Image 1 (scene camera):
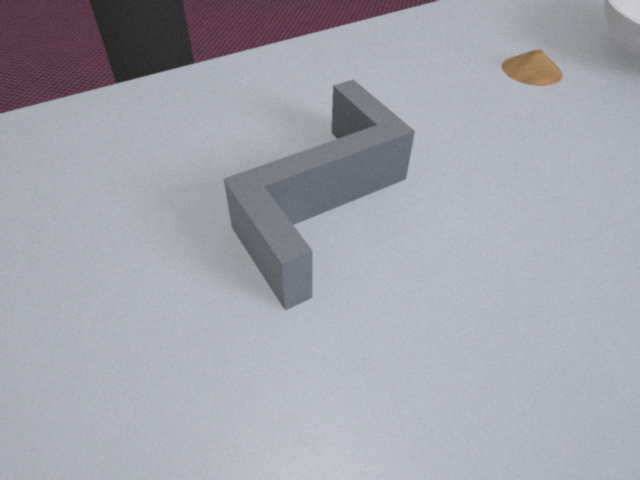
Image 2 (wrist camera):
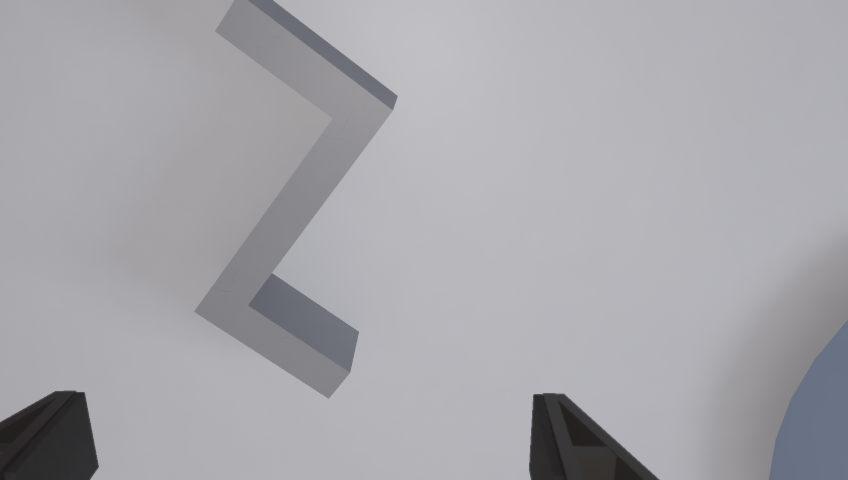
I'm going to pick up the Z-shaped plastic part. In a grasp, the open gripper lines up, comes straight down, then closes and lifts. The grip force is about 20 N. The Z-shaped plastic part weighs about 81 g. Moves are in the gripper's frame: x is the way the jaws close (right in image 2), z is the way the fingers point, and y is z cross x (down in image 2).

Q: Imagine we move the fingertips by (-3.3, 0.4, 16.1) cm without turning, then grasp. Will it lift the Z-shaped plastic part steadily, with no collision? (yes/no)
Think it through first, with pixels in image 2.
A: Open fingertips: (203, 187) and (388, 187)
Their height above the table: 0.6 cm
Way in: clear.
The fingers overlap it by 2.7 cm from their tips.
Width at the pads: 2.6 cm
Once gripped, the pads press on it head-on.
Weight: about 81 g
Center of mass: (297, 202), 0.4 cm horizontally from the middle of where it's gripped
The pads can hold that.
Answer: yes
